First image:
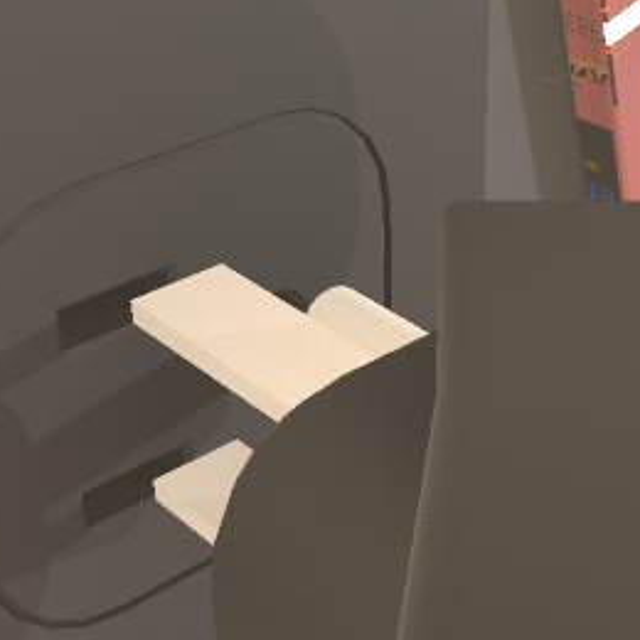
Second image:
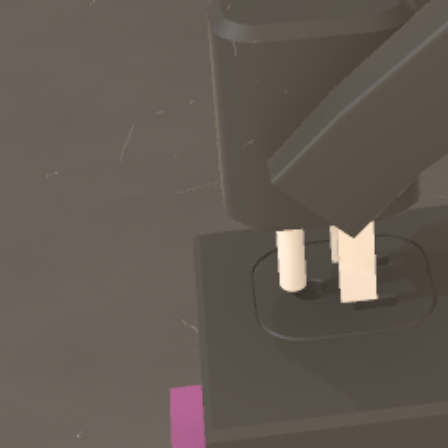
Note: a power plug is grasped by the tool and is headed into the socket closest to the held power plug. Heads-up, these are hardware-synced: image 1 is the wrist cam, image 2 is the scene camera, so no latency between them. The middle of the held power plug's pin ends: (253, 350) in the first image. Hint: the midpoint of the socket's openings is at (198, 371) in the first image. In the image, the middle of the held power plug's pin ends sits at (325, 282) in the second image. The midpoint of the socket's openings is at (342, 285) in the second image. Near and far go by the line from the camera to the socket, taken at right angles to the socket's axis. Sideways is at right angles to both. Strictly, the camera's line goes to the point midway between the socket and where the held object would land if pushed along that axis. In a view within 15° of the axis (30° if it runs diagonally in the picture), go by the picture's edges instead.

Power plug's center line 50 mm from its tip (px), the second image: (311, 34)
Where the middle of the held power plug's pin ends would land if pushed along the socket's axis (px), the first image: (236, 340)
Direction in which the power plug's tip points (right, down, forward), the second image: [0.06, 0.92, 0.39]
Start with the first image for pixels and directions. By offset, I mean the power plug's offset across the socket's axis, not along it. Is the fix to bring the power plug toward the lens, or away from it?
Toward the lens, 1.4 mm.
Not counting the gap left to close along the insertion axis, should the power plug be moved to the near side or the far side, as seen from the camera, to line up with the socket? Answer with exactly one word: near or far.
near
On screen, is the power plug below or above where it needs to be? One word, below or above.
above
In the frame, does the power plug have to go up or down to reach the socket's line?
It has to go down in the frame.
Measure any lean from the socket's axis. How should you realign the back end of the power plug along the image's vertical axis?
Tilt it up
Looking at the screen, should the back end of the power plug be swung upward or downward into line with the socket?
upward
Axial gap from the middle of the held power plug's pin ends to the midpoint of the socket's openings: 1.6 mm
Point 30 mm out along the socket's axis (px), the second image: (329, 141)
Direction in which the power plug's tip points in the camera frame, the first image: [-0.68, -0.40, 0.61]
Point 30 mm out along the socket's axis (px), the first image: (560, 600)
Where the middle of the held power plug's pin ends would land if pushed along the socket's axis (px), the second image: (326, 290)
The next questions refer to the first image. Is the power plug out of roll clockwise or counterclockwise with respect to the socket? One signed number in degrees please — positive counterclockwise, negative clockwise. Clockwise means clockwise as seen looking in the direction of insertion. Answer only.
+1
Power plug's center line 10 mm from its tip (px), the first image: (356, 418)
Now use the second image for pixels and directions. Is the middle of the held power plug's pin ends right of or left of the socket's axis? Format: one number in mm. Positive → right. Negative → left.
-3.0
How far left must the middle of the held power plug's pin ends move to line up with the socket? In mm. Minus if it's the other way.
-3.0
